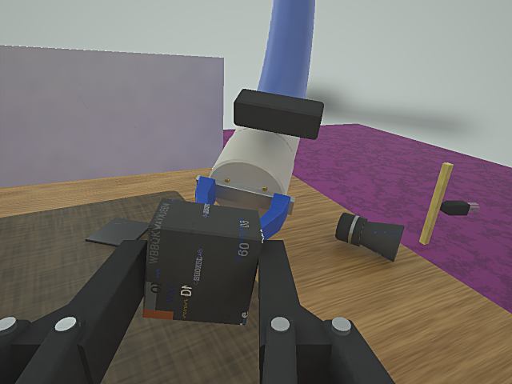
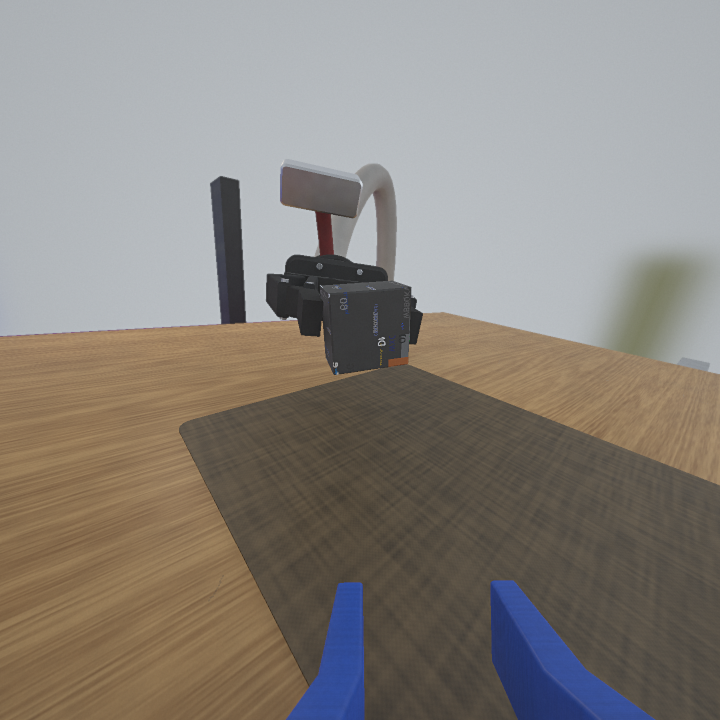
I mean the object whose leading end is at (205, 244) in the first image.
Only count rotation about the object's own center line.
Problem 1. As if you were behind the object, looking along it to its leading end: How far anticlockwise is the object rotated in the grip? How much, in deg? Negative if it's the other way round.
-10.3

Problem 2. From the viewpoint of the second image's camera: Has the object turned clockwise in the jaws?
No
